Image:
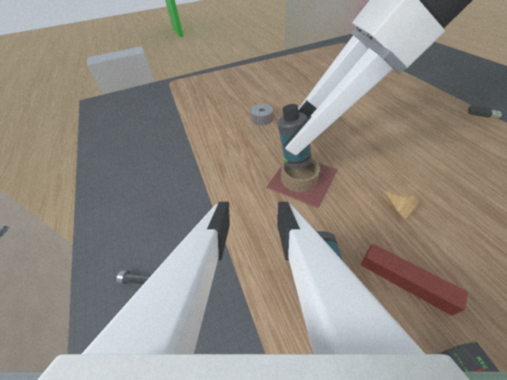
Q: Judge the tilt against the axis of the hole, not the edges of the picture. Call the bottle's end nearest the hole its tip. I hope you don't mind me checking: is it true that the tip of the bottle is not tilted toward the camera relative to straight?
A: No
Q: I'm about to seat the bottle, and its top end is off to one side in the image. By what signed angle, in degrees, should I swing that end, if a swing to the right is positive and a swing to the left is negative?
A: 12°
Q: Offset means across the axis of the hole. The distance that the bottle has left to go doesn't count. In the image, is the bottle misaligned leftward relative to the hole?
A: Yes
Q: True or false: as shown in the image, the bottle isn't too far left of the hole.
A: False
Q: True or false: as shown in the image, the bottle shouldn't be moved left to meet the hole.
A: True
